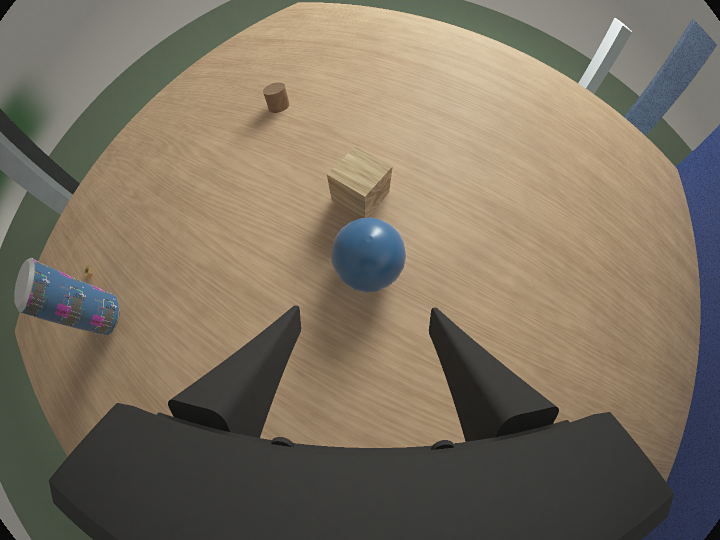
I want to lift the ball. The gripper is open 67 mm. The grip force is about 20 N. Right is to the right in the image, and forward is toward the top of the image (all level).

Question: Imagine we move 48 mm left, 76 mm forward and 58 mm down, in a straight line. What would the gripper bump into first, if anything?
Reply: The ball

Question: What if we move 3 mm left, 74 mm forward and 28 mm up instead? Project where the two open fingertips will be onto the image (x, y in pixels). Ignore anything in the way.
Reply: (295, 167) and (422, 168)

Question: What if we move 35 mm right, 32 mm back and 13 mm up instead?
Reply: (367, 383) and (504, 375)

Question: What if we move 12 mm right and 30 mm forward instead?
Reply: (325, 263) and (447, 265)

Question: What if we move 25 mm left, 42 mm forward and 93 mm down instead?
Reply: (298, 286) and (373, 288)

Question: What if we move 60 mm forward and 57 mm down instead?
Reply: (321, 252) and (407, 254)

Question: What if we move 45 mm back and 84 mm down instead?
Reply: (323, 387) and (406, 389)

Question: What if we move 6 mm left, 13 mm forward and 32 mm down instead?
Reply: (304, 305) and (408, 307)

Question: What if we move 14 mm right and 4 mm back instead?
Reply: (327, 327) and (456, 327)
